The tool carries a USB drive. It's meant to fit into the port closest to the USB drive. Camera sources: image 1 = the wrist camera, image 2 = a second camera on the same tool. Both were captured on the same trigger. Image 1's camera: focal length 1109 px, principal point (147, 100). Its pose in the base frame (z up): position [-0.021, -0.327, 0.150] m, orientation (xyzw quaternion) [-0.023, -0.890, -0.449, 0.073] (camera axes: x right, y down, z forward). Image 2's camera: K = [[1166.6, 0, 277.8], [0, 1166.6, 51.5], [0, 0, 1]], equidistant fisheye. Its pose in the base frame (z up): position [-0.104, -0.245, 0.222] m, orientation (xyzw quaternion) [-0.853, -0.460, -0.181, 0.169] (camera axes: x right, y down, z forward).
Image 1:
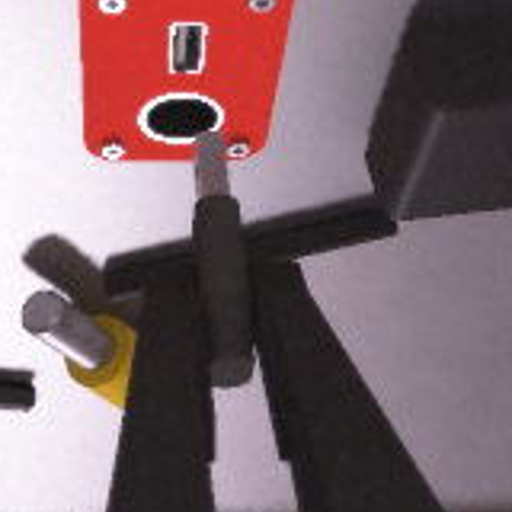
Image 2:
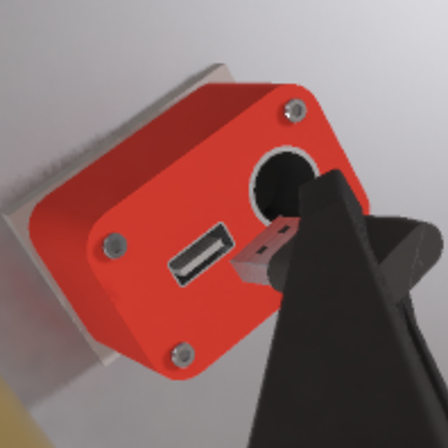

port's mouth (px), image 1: (187, 48)
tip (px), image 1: (208, 149)
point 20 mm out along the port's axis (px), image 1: (193, 144)
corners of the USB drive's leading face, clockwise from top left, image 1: (195, 131), (223, 129), (219, 166), (193, 168)
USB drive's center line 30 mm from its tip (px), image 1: (226, 324)
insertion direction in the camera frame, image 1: [-0.03, -0.80, 0.60]
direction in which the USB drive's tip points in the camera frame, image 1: [-0.06, -0.84, 0.54]
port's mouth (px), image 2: (201, 254)
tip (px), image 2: (260, 248)
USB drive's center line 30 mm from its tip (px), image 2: (375, 259)
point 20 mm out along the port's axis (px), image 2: (259, 270)
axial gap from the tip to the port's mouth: 19.3 mm
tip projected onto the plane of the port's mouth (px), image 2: (205, 234)
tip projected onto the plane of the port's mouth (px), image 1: (201, 57)
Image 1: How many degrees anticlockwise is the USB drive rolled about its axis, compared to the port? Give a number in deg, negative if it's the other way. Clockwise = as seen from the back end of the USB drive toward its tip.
2
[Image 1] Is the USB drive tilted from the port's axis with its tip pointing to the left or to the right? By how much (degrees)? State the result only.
left, 2°
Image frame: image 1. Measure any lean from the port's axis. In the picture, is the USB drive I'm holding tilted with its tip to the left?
Yes
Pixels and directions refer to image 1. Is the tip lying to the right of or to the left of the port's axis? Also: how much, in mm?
right, 2.3 mm
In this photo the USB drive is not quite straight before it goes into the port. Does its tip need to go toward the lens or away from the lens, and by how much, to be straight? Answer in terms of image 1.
Away from the lens, 4°
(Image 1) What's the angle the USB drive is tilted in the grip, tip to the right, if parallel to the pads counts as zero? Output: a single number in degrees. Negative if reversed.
-2
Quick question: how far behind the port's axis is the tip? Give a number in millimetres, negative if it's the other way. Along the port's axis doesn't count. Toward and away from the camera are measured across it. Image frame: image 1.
2.7
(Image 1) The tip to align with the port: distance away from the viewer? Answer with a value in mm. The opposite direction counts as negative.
-2.7
